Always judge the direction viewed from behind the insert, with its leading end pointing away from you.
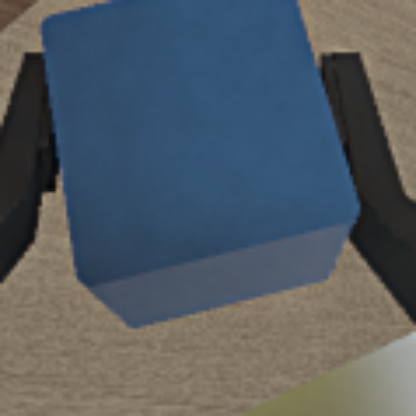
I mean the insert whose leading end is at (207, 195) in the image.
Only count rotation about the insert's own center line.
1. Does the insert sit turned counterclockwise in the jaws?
Yes
